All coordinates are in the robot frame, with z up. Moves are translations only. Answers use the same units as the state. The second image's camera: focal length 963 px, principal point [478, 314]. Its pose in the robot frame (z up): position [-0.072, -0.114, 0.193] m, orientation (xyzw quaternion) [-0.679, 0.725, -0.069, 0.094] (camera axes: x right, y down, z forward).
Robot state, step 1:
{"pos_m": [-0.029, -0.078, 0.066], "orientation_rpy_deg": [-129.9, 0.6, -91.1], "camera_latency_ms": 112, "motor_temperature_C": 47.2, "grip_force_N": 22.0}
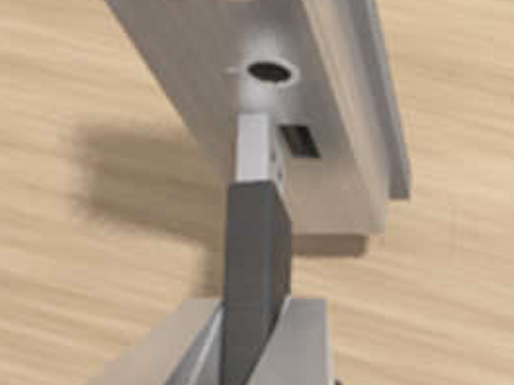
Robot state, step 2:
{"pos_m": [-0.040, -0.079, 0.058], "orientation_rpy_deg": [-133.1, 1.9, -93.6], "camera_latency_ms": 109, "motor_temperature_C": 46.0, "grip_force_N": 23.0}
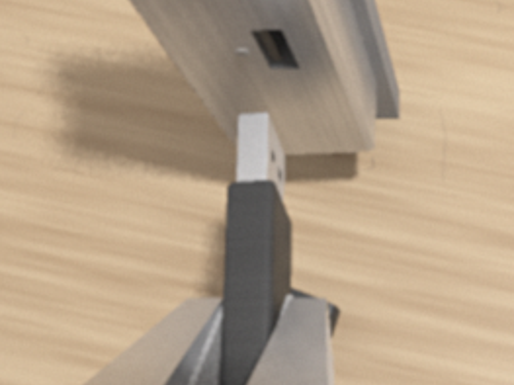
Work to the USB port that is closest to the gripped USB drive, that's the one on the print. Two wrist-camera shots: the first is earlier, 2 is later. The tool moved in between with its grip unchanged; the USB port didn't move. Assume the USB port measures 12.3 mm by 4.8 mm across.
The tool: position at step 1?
[-0.029, -0.078, 0.066]
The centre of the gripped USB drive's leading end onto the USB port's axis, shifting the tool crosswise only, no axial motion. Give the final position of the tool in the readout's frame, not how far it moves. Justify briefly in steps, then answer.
Now at [-0.040, -0.079, 0.058]
Move by [0.000, -0.003, 0.005]
x: -0.040 + 0.000 = -0.040
y: -0.079 - 0.003 = -0.082
z: 0.058 + 0.005 = 0.063
Answer: [-0.040, -0.082, 0.063]
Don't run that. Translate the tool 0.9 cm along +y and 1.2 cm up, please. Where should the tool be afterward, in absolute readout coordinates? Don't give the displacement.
[-0.040, -0.070, 0.070]
